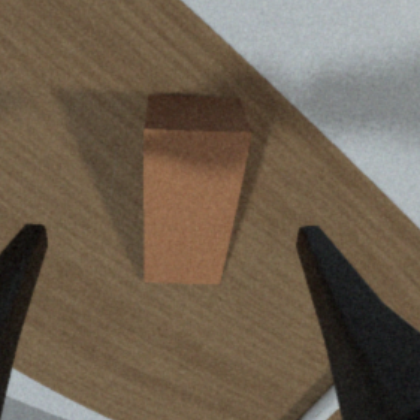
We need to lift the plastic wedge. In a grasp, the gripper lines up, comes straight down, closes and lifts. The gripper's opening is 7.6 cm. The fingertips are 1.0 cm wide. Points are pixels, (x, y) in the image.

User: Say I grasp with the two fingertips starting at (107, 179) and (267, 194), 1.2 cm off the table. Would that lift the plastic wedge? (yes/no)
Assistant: yes
